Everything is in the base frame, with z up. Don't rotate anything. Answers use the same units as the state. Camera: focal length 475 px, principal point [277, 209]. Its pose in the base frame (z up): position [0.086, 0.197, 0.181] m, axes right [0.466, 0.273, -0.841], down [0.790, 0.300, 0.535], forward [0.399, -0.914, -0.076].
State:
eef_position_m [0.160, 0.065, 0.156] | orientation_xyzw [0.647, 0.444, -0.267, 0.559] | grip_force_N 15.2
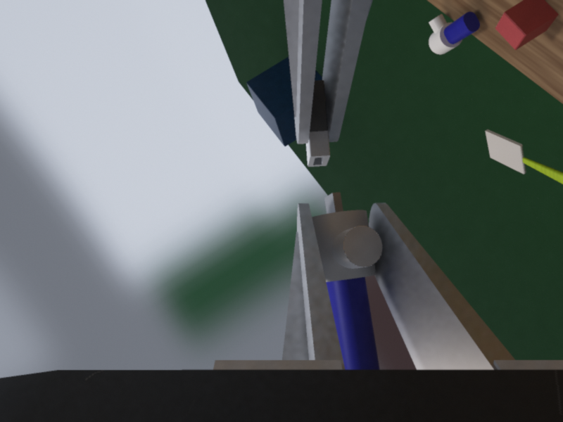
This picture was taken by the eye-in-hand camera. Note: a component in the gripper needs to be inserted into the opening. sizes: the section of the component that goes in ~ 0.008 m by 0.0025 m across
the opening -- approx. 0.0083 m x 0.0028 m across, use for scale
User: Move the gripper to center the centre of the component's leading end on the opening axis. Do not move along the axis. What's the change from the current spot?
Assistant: [-0.003, 0.002, 0.003]
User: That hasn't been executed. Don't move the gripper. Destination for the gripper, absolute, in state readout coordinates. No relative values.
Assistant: [0.160, 0.065, 0.156]
